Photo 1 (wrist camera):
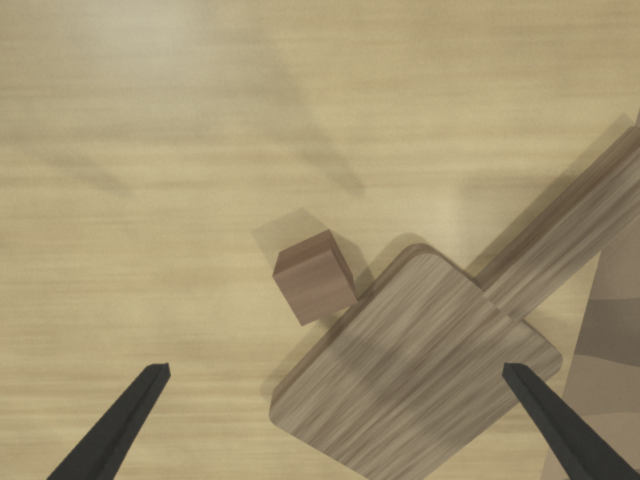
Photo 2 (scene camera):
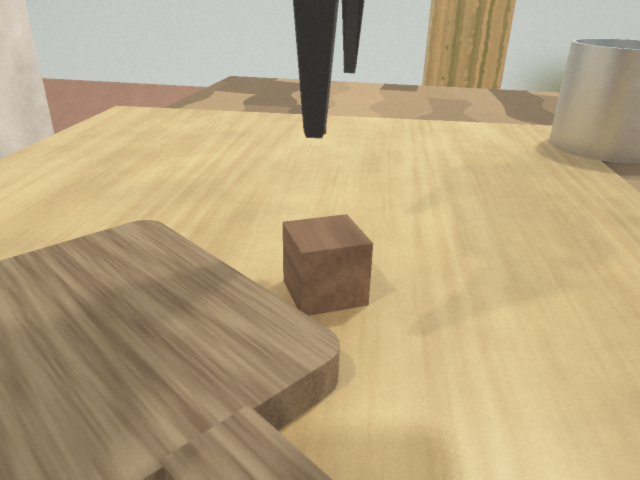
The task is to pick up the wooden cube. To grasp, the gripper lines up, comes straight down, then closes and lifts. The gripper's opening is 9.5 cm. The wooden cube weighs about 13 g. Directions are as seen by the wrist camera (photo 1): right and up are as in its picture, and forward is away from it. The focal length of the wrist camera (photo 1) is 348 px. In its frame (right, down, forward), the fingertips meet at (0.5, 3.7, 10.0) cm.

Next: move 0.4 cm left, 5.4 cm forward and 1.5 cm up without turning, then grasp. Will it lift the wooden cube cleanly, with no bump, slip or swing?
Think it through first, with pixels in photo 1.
Open fingertips: (213, 289) and (428, 289)
Their height above the table: 2.5 cm
Way in: clear.
The fingers overlap it by 0.3 cm from their tips.
Width at the pads: 3.2 cm
Once gripped, the pads press on it about 25° from head-on.
Weight: about 13 g
Center of mass: (316, 275), 0.2 cm horizontally from the middle of where it's gripped
The pads can hold that.
Answer: Yes

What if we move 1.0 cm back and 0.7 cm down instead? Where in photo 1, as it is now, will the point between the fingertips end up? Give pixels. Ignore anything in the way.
(337, 408)

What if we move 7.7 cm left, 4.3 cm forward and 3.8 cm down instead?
(143, 421)

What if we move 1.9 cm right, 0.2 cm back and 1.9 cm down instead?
(405, 438)

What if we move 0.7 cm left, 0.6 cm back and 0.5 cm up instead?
(312, 359)

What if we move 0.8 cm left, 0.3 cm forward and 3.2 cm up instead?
(309, 255)

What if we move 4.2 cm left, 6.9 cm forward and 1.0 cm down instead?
(242, 337)

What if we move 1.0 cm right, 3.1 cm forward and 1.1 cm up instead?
(357, 307)
